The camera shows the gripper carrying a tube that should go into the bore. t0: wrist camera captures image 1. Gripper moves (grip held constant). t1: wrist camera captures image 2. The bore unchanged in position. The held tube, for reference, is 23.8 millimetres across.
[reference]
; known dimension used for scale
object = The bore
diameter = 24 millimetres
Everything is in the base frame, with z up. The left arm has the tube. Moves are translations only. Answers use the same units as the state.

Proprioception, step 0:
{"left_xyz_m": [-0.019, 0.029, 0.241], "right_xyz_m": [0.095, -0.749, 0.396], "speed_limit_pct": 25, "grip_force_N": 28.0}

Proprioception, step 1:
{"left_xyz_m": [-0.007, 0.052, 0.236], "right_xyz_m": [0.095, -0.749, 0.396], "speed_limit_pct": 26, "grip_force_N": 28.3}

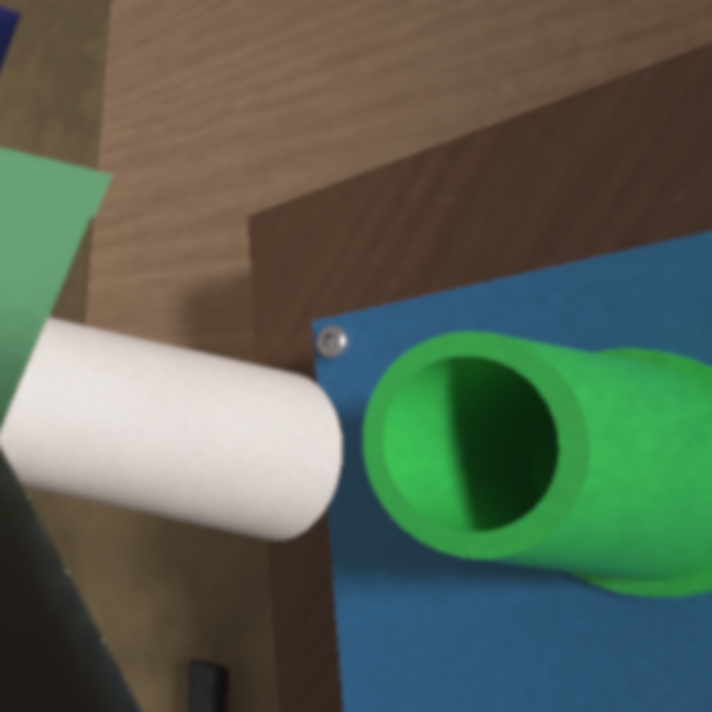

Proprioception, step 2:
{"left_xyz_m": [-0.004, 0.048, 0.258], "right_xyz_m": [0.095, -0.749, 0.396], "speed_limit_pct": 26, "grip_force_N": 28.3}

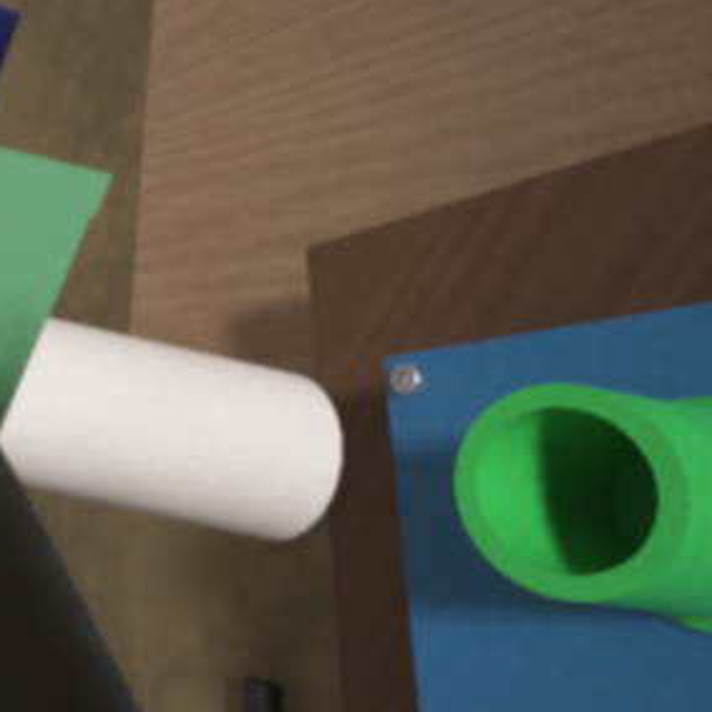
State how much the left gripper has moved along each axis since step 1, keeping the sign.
[0.003, -0.004, 0.022]
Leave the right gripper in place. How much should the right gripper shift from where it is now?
[0.000, 0.000, 0.000]
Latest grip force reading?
28.3 N
